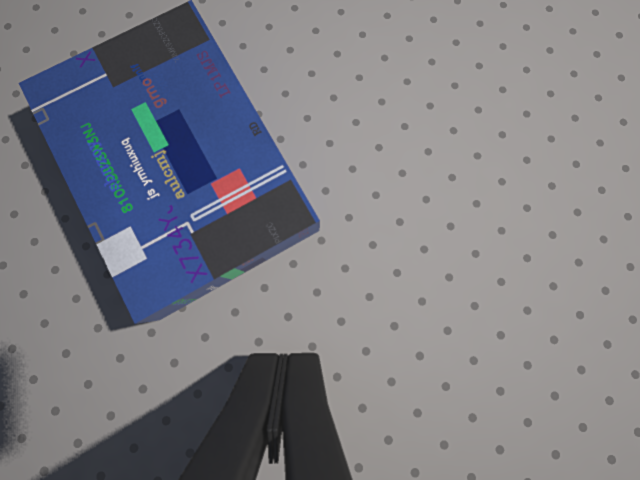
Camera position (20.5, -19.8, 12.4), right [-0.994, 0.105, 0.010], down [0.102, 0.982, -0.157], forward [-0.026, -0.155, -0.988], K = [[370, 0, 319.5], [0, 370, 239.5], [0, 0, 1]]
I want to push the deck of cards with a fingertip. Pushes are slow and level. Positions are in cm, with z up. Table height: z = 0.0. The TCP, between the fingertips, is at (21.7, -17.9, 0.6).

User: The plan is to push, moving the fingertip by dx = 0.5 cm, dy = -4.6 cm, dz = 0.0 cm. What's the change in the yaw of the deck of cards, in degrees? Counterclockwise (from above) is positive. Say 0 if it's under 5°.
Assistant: 8

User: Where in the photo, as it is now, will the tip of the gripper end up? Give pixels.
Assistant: (257, 221)

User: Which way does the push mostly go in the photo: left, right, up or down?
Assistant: up
